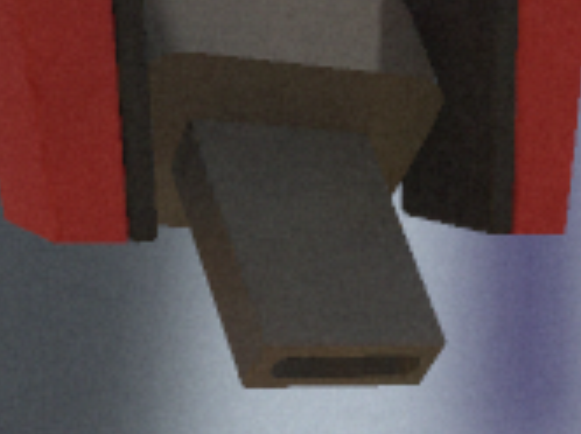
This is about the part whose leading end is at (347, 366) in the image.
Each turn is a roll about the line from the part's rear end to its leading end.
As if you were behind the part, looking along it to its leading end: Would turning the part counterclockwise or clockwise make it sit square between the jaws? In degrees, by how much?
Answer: 5 deg clockwise
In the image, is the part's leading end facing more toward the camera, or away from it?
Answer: toward
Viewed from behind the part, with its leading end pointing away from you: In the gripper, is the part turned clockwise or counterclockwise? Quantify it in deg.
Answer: 5 deg counterclockwise
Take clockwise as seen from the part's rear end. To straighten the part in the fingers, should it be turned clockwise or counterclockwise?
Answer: clockwise
